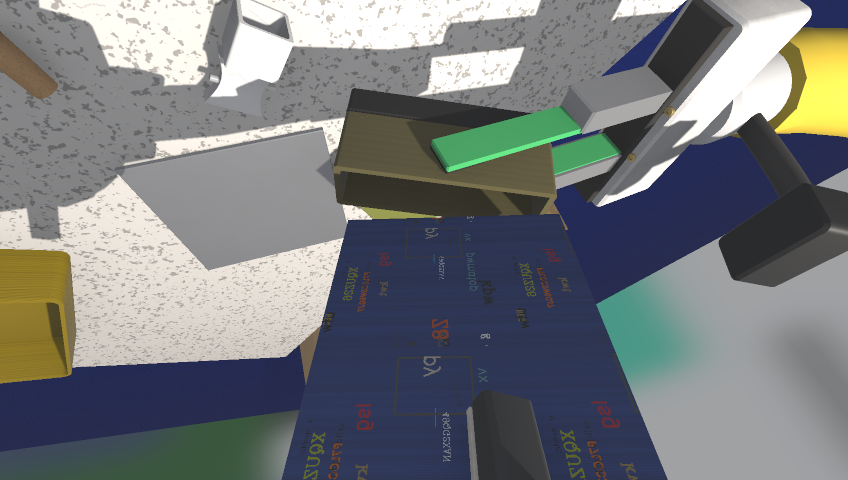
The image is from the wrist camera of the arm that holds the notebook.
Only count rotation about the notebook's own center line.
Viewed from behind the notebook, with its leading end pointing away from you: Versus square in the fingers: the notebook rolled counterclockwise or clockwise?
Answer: counterclockwise
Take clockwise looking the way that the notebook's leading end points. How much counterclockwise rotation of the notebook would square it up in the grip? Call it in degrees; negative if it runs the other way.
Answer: -25
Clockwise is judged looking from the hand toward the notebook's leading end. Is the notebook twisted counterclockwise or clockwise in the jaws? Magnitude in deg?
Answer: counterclockwise, 25°
